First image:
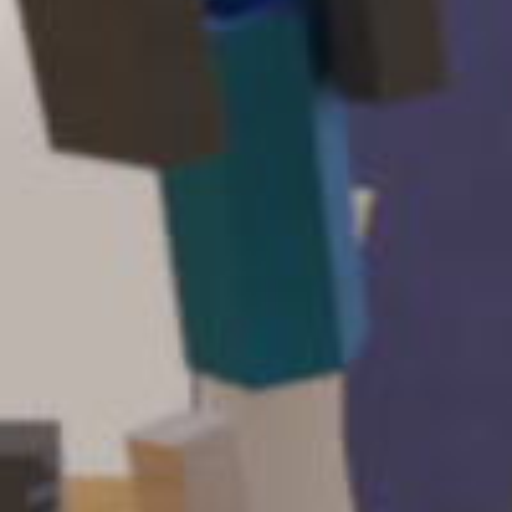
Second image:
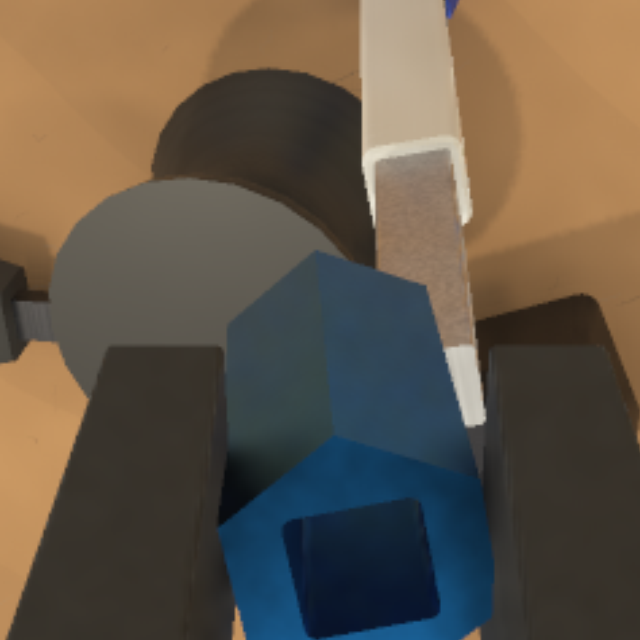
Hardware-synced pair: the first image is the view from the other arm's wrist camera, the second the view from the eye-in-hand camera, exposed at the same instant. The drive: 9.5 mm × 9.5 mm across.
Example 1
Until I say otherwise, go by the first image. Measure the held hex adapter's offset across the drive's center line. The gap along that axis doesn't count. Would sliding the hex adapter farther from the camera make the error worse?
No
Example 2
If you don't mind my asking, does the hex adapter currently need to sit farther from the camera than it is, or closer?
farther
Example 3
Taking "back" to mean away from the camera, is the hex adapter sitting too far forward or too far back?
too far forward
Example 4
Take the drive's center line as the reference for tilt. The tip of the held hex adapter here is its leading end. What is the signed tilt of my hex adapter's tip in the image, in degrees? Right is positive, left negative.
-2°
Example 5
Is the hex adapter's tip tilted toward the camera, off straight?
No.
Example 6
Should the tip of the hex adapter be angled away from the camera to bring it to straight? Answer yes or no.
no
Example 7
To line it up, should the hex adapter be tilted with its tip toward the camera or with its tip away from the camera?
Tilt it 10° with its tip toward the camera.
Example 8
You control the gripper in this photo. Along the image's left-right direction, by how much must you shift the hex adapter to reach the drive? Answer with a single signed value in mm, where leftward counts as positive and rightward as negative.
+12.4 mm
